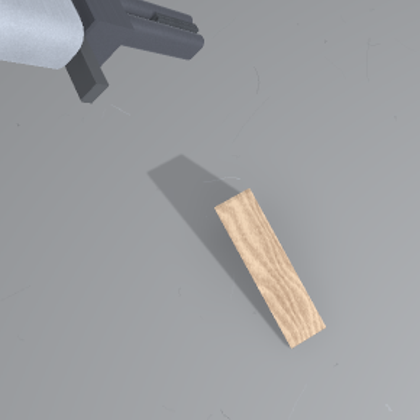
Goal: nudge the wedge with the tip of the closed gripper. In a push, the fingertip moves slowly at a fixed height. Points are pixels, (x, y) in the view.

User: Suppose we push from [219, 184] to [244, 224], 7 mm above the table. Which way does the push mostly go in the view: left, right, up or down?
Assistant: down

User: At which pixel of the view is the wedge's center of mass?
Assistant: [261, 251]

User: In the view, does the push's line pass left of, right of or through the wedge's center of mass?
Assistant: Through it

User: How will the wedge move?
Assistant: It slides along with almost no turn.
